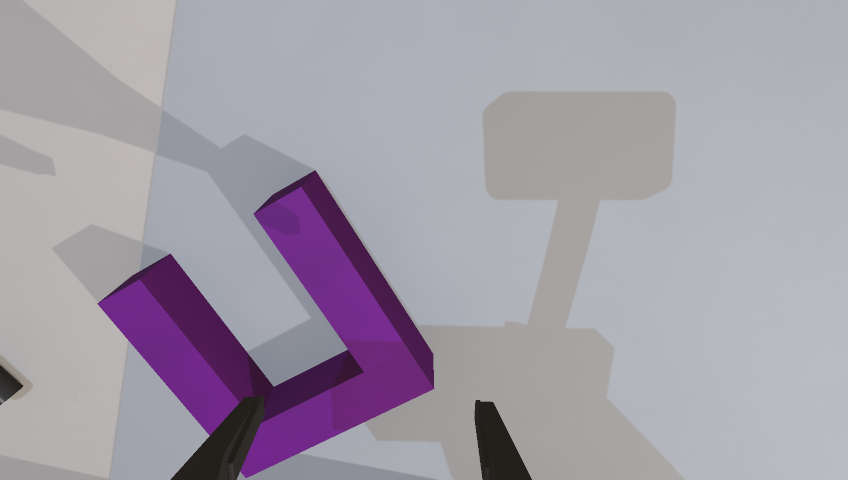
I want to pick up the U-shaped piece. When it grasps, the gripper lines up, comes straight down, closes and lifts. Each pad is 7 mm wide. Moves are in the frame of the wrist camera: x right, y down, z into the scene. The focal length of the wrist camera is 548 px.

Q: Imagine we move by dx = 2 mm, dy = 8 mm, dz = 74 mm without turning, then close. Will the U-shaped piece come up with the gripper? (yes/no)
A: no
